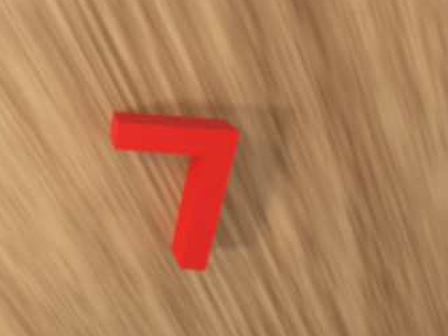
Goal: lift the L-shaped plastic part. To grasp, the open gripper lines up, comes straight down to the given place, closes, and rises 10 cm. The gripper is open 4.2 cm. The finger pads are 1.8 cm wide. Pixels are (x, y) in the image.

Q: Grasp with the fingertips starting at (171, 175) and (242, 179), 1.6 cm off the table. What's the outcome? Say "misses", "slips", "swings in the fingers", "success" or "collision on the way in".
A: success
